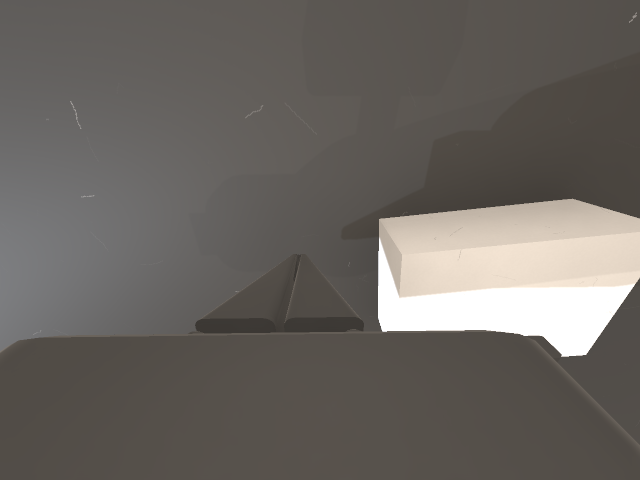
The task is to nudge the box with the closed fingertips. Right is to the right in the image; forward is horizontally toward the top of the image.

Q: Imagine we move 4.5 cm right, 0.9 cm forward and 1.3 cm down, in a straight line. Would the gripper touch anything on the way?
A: Yes.

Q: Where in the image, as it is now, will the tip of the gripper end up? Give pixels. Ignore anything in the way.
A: (387, 231)

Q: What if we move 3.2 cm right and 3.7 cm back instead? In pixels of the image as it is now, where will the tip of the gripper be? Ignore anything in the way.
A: (358, 314)
